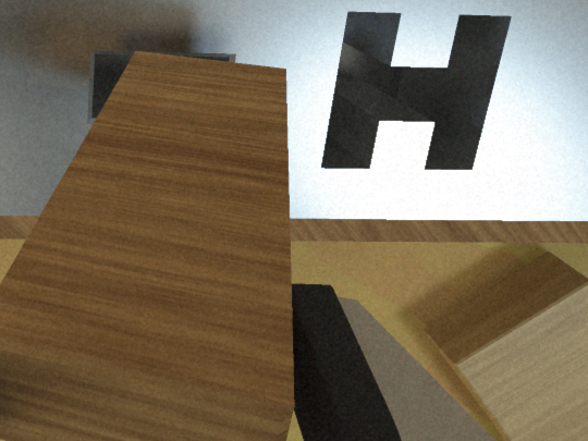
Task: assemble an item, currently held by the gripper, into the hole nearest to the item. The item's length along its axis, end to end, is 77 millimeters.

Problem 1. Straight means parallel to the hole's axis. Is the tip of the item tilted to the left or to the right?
The tip is tilted to the right.

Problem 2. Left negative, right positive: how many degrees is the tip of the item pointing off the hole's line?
19°

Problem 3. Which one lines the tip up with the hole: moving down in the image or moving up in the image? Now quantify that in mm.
down, 3.5 mm

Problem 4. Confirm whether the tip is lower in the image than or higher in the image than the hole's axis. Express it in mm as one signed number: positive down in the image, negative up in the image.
-3.5

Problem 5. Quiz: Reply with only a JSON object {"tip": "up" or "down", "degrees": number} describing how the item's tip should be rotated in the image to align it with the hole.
{"tip": "down", "degrees": 6}

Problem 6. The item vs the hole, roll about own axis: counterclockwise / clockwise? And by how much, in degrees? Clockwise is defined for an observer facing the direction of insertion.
0 deg

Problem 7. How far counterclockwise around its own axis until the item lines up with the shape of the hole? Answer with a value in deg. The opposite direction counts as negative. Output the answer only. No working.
0

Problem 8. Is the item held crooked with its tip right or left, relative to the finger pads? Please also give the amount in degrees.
right, 16 deg

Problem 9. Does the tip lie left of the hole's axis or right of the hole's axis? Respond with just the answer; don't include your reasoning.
right

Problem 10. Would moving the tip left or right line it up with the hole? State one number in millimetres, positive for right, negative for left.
-6.0

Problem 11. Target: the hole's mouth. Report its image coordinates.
[160, 89]

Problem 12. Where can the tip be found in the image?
[205, 90]

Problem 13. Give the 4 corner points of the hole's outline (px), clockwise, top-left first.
[95, 55], [230, 58], [223, 122], [92, 119]

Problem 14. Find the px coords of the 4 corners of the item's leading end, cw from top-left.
[140, 53], [280, 70], [271, 127], [136, 108]

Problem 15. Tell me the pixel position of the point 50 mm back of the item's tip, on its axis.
[165, 245]

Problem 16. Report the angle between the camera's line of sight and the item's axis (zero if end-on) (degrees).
23 deg

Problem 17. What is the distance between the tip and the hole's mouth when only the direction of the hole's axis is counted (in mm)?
12.4 mm

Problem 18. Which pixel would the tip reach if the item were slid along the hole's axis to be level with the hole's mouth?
[190, 72]
